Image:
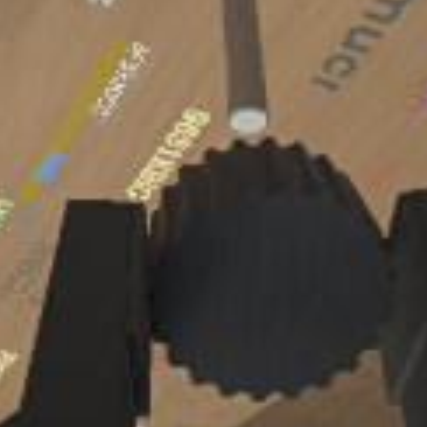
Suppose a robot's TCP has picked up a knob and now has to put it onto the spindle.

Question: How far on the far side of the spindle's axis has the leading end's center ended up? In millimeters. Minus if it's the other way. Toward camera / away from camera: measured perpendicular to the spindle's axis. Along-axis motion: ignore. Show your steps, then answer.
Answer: Leading end at (257, 236), spindle at (248, 121)
Gap along the axis ≈ 25.1 mm
Pushed straight on, it lands at (246, 98)
Its miss has a component of 23.3 px towards the camera
Scale that way ≈ 4.44 px/mm
Offset = 23.3 / 4.44 = 5.2 mm
Final answer: -5.2
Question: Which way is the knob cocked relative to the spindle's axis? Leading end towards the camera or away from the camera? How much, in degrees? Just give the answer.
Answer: 32° away
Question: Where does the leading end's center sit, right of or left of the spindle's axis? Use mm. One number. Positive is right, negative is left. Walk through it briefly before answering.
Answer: Leading end at (257, 236), spindle at (248, 121)
Gap along the axis ≈ 25.1 mm
Pushed straight on, it lands at (246, 98)
Its miss has a component of 0.5 px left
Scale that way ≈ 6.68 px/mm
Offset = 0.5 / 6.68 = 0.1 mm
Final answer: -0.1
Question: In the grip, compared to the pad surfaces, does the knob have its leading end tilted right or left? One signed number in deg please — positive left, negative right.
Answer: 1
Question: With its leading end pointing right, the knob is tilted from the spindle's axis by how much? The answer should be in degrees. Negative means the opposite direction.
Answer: -4
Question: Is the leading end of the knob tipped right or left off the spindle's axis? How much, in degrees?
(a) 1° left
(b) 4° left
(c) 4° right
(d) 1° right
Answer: b
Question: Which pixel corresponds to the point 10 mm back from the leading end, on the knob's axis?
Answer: (265, 269)
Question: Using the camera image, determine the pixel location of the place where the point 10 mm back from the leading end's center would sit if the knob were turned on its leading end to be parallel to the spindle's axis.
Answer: (262, 301)
